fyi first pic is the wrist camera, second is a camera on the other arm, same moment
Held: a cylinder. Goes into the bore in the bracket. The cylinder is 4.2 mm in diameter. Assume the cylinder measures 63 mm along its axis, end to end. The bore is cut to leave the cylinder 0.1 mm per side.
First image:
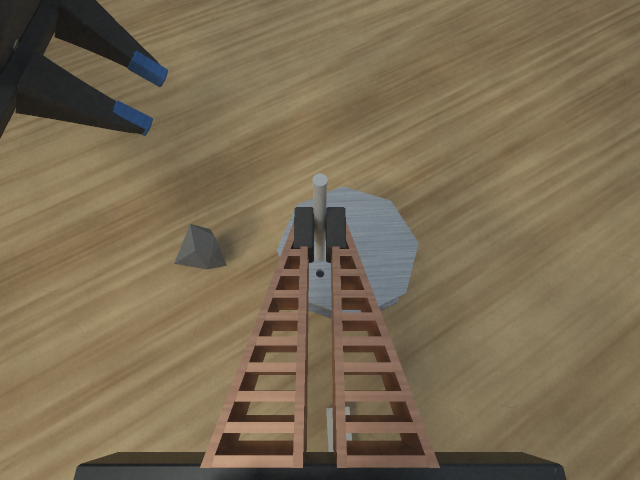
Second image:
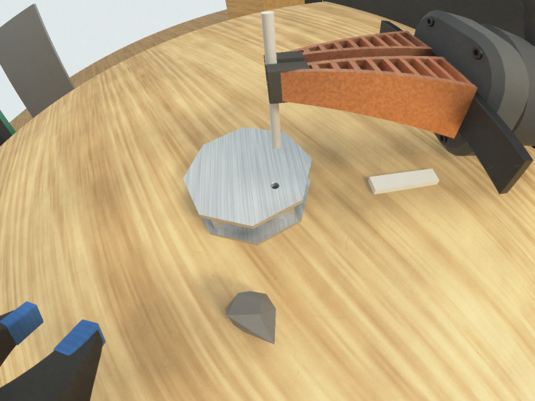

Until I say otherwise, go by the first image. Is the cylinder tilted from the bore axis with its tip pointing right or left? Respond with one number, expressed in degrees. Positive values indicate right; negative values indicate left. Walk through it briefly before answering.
Tip at (319, 257)
50 mm back along its center line: (320, 202)
If it were straight, that would be at (319, 200)
The difference has a component of 0.0 px right
At about 3.14 px/mm, that's 0.0 / 3.14 = 0.0 mm
Its upper end leans asin(0.0 / 50) = 0° that way
Final answer: 0
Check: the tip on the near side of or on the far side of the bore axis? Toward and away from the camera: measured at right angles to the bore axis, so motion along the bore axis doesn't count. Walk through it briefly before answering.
The first image: tip at (319, 257), bore at (320, 273)
The second image: tip at (276, 145), bore at (275, 185)
Let g be the gap along the axis, d the offset away from the first image's camera, and s the offset to the right in the first image
s ≈ -0.1 mm
In the first image it looks 7.3 mm out along the axis: 0.31 g + 0.95 d = 7.3
In the second image it looks 18.8 mm out along the axis: 0.62 g - 0.01 d + 0.78 s = 18.8
Solving: g = 30.4 mm, d = -2.2 mm
Final answer: near side
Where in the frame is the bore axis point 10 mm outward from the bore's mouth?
(320, 267)
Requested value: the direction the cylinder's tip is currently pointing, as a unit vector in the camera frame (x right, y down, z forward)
[0.00, 0.40, 0.92]
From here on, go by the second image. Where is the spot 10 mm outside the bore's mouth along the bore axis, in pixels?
(274, 174)
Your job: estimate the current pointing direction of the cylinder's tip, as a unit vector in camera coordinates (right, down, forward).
[0.07, 0.57, 0.82]
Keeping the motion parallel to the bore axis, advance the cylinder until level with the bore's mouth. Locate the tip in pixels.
(279, 185)
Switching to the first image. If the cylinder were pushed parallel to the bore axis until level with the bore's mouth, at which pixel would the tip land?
(319, 277)
